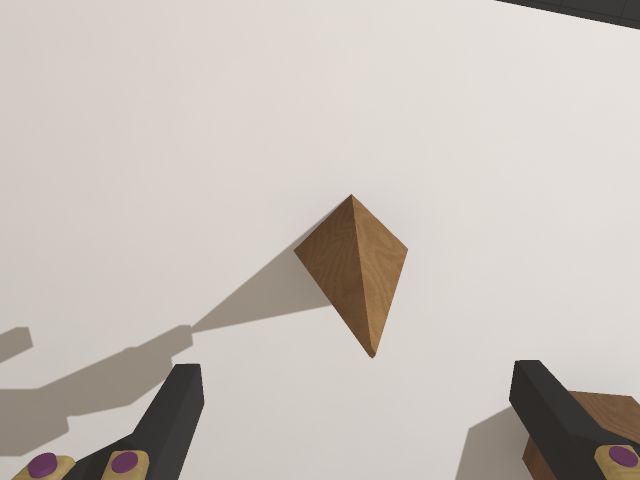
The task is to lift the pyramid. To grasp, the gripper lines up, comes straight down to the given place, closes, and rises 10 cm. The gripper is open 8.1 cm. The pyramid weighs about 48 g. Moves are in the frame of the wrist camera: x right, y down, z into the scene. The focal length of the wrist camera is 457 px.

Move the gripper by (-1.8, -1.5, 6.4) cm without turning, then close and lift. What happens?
A finger catches its edge, and pushes it aside.

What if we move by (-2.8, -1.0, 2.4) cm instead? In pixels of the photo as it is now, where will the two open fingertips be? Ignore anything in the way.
(132, 327) and (390, 324)

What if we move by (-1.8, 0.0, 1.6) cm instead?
(154, 367) and (427, 364)

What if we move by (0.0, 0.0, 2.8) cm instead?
(224, 357) and (475, 354)

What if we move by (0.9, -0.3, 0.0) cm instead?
(235, 372) and (544, 369)

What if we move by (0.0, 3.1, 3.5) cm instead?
(229, 443) and (468, 441)

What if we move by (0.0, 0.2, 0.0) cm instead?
(202, 391) and (511, 388)

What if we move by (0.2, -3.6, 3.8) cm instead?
(236, 244) and (470, 242)

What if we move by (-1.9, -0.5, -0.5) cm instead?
(122, 369) and (444, 366)
